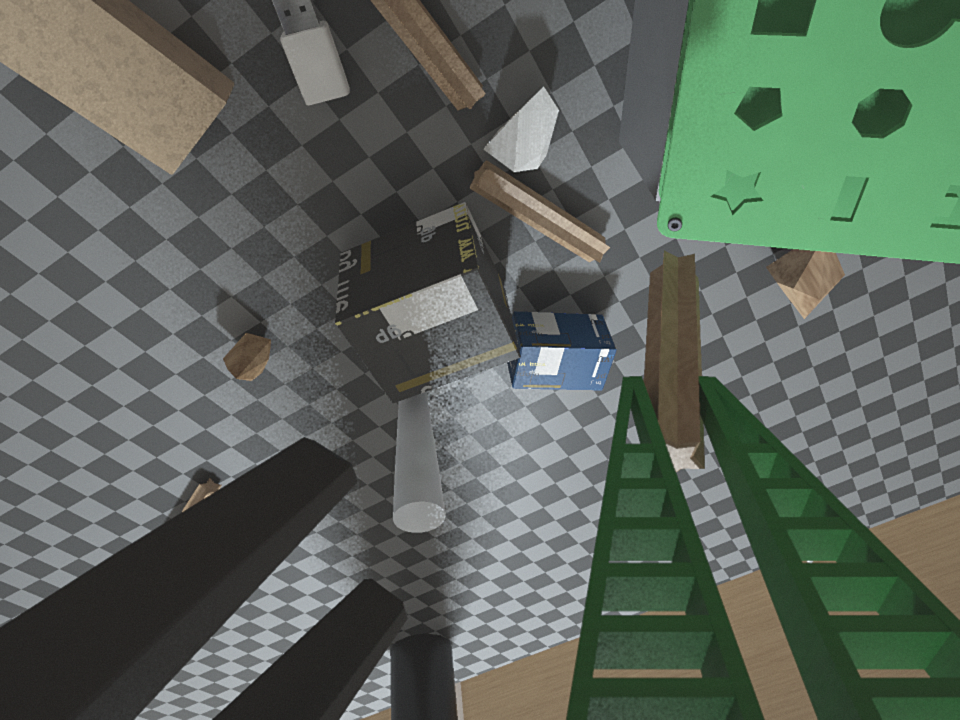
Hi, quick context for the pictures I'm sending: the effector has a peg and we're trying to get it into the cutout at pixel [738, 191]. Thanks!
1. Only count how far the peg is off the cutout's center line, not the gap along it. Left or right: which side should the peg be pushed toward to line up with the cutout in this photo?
right

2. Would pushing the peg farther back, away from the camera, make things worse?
Yes
